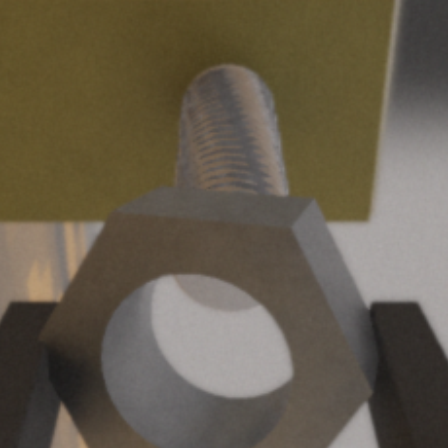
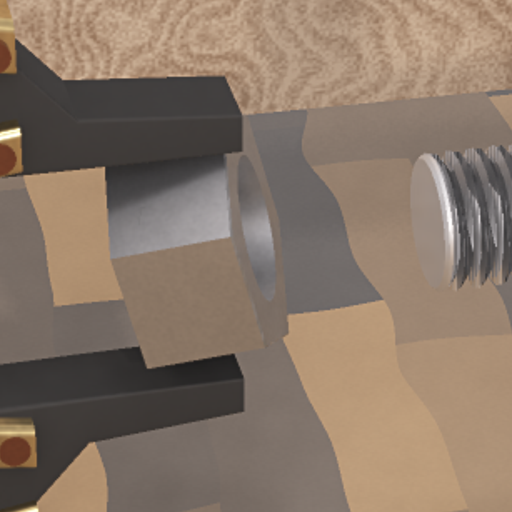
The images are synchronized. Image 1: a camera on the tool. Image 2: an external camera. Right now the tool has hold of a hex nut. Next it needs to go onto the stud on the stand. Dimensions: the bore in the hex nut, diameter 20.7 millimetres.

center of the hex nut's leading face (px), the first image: (231, 319)
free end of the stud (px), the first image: (233, 262)
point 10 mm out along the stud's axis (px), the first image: (234, 298)
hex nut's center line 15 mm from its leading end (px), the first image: (199, 362)
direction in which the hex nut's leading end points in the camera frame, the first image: [0.25, -0.28, 0.93]
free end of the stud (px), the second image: (427, 223)
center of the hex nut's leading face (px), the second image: (256, 227)
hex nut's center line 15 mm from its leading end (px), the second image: (153, 247)
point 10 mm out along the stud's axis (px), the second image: (357, 231)
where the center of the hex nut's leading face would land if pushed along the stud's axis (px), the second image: (416, 208)
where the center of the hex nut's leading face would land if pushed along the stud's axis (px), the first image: (228, 229)
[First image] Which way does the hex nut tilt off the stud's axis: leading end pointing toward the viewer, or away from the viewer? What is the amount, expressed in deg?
away, 17°
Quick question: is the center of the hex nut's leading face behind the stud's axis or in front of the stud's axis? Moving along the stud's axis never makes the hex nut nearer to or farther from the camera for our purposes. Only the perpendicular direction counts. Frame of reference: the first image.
in front
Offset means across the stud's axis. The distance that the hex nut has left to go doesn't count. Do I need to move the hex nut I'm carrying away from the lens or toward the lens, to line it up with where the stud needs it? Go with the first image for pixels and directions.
I need to move it away from the lens.
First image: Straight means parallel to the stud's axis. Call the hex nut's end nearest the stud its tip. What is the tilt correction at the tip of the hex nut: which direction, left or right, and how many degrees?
Left, 14°
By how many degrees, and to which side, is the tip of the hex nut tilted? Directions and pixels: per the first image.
14° to the right
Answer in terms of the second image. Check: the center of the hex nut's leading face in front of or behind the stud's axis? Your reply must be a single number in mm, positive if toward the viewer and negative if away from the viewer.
-5.1
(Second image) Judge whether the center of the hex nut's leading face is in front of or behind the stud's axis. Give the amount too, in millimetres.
behind, 5.1 mm
